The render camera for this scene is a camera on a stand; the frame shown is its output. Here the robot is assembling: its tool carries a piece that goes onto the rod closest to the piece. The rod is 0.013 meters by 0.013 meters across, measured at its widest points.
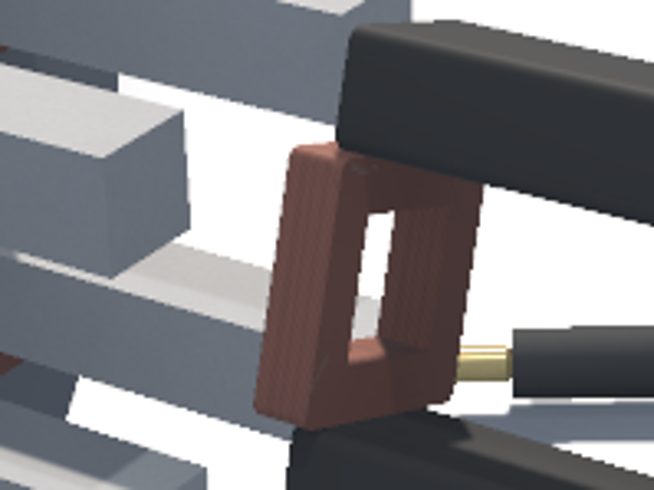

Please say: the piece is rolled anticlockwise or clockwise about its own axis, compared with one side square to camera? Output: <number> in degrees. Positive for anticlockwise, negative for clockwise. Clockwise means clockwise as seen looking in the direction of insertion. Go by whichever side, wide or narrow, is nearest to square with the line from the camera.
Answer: 13
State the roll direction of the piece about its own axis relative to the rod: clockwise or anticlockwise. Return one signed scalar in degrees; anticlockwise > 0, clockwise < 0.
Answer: -19
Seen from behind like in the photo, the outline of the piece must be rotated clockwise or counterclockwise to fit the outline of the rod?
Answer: counterclockwise
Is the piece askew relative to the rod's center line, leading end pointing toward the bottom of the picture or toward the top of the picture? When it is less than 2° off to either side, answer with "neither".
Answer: neither
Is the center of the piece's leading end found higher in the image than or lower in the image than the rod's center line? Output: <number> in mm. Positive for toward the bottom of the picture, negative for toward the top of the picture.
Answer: 2
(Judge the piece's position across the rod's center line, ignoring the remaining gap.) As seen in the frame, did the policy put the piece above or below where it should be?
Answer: Below
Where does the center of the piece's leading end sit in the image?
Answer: (345, 269)
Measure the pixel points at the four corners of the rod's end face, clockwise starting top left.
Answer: (102, 158), (183, 109), (191, 228), (111, 279)
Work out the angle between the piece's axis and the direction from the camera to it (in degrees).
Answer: 59
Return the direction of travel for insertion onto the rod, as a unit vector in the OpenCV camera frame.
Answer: [-0.75, -0.19, 0.63]
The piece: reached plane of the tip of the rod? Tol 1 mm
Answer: No
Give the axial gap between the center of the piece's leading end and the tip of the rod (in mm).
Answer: 22
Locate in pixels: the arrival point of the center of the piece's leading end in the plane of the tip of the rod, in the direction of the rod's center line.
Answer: (155, 217)
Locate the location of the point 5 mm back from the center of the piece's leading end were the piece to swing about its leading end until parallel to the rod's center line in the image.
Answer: (390, 282)
